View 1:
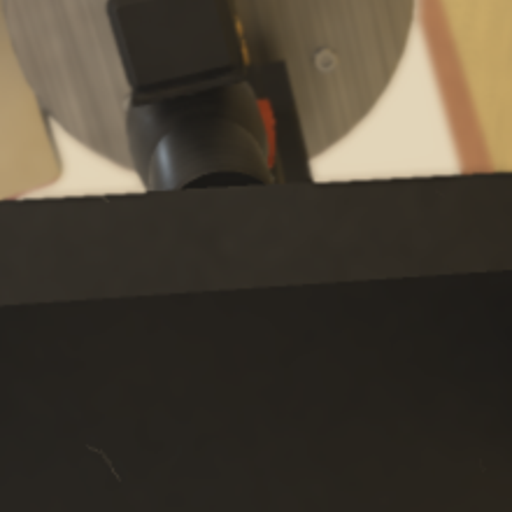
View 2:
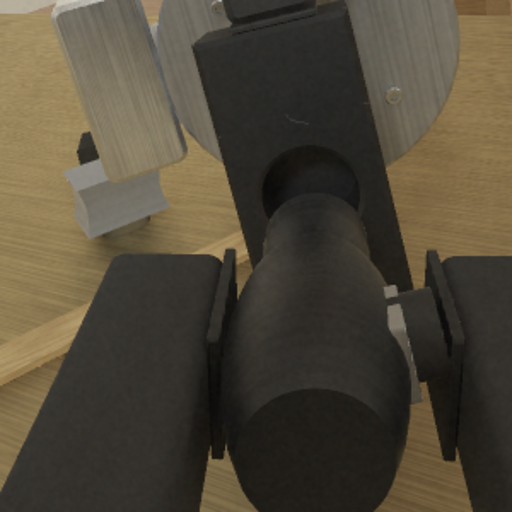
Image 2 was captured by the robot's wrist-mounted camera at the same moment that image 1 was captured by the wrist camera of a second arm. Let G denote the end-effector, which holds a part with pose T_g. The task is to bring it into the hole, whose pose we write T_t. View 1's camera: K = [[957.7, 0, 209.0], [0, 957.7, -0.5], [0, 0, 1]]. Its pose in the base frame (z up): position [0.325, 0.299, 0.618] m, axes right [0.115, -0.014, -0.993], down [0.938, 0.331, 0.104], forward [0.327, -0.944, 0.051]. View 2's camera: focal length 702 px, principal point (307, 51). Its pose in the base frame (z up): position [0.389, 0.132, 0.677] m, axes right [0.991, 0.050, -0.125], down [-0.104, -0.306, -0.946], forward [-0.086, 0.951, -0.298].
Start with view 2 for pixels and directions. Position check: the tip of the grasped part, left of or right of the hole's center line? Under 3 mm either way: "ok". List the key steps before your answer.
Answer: Tip at (315, 238), hole at (310, 197)
Gap along the axis ≈ 15.5 mm
Pushed straight in, it lands at (316, 196)
Its miss has a component of 5.6 px right
Scale that way ≈ 6.4 px/mm
Offset = 5.6 / 6.4 = 0.9 mm
Answer: ok

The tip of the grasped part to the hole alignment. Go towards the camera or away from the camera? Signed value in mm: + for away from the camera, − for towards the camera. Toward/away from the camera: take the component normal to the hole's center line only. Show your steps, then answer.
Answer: View 2: tip at (315, 238), hole at (310, 197)
View 1: tip at (222, 228), hole at (246, 307)
Let g be the gap along the axis, d the offset away from view 2's camera, and s the offset to the right in view 2
s ≈ 0.9 mm
In view 2 it looks 5.4 mm out along the axis: 0.36 g + 0.93 d - 0.01 s = 5.4
In view 1 it looks 8.1 mm out along the axis: 0.57 g + 0.01 d - 0.82 s = 8.1
Solving: g = 15.5 mm, d = -0.2 mm
Answer: 0.2
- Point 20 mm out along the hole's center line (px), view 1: (216, 200)
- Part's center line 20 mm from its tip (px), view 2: (315, 318)
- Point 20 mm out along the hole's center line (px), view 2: (308, 254)
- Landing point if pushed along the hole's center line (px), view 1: (247, 316)
